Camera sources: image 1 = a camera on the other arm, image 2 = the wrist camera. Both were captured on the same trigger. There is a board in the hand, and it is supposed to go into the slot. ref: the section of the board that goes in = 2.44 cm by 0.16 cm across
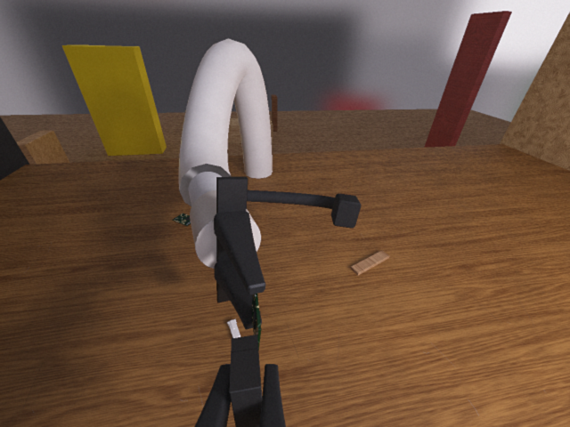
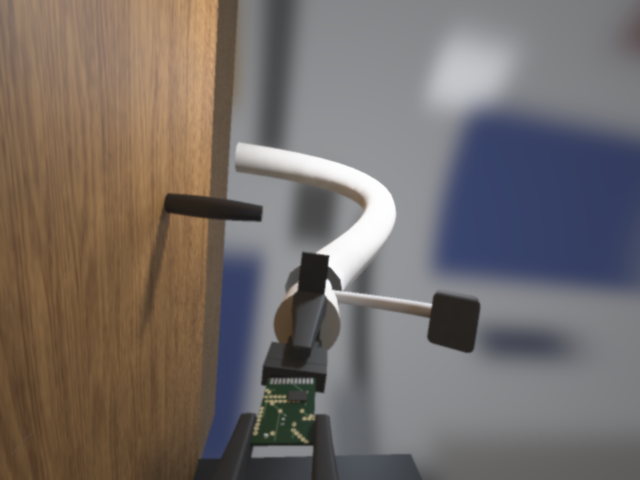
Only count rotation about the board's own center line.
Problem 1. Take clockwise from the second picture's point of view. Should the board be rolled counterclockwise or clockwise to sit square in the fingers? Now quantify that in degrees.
0°
